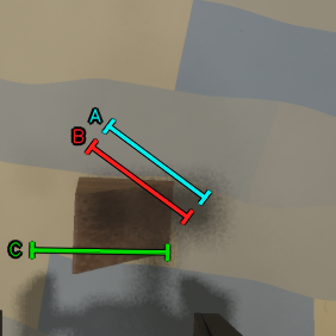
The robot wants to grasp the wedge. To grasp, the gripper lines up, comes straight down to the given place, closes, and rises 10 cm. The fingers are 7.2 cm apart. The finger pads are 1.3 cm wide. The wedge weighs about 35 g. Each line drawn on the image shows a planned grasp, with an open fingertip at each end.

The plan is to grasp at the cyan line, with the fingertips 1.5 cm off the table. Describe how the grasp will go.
The fingers miss it, and close on air.
